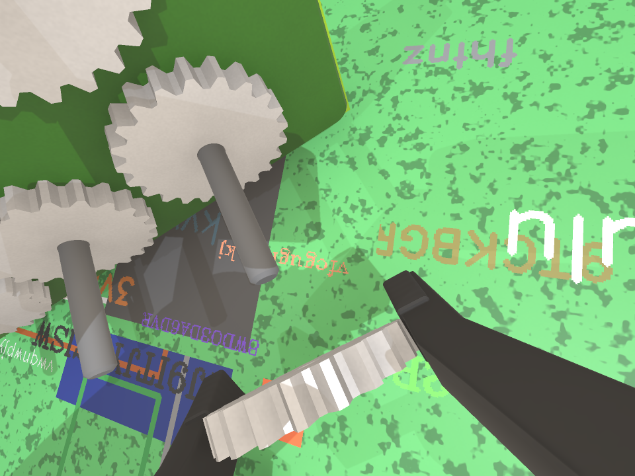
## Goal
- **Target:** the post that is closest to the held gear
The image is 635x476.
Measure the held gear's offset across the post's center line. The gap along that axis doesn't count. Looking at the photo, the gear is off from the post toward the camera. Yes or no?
No

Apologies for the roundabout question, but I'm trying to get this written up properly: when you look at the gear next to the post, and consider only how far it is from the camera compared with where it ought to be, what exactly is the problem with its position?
It's too far from the camera

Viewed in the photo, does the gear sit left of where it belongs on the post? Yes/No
No
